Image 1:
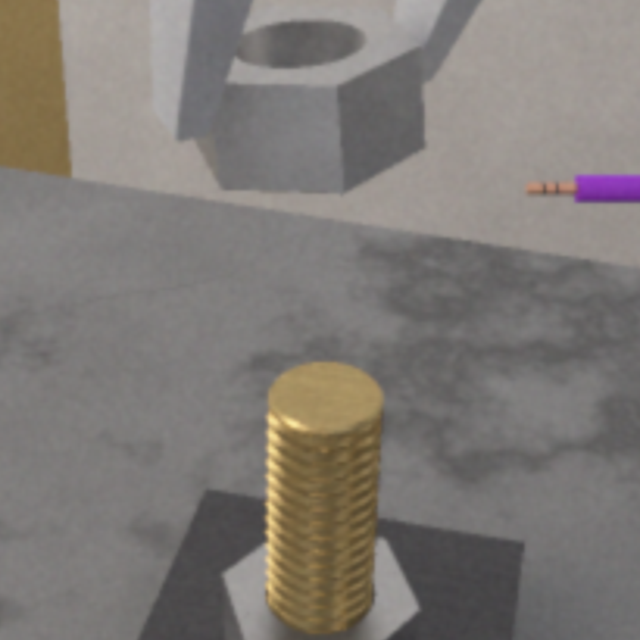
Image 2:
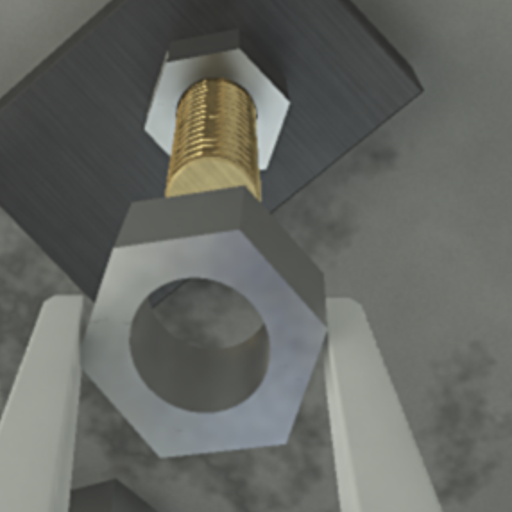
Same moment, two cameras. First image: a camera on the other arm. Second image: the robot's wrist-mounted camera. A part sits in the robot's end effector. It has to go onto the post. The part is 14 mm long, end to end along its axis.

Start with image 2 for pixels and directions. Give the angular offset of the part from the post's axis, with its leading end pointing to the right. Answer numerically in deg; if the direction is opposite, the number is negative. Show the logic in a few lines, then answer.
Leading end at (209, 288)
10 mm back along its center line: (202, 329)
If it were straight, that would be at (207, 335)
The difference has a component of 5.4 px to the left
At about 8.48 px/mm, that's 5.4 / 8.48 = 0.6 mm
Its back end leans asin(0.6 / 10) = 3° that way, so its leading end points to the right
Final answer: 3

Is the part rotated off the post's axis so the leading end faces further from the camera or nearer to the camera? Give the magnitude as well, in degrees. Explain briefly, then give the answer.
Leading end at (209, 288)
10 mm back along its center line: (202, 329)
If it were straight, that would be at (207, 335)
The difference has a component of 5.9 px nearer to the camera
At about 7.67 px/mm, that's 5.9 / 7.67 = 0.8 mm
Its back end leans asin(0.8 / 10) = 5° that way, so its leading end points further from the camera
Final answer: 5° further

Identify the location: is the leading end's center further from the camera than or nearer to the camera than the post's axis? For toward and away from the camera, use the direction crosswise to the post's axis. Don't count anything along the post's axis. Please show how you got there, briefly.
Image 2: leading end at (209, 288), post at (212, 201)
Image 1: leading end at (307, 146), post at (326, 394)
Let g be the gap along the axis, d the offset away from image 2's camera, and s the offset to the right in image 2
s ≈ 0.0 mm
In image 2 it looks 10.6 mm out along the axis: 0.46 g + 0.89 d = 10.6
In image 1 it looks 30.4 mm out along the axis: 0.79 g - 0.5 d + 0.34 s = 30.4
Solving: g = 34.7 mm, d = -6.0 mm
Final answer: Nearer
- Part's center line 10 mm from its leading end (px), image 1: (301, 71)
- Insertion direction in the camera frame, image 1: [-0.04, 0.88, 0.48]
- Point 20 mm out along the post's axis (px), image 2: (210, 267)
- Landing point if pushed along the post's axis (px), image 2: (214, 169)
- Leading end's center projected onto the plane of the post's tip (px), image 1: (303, 372)
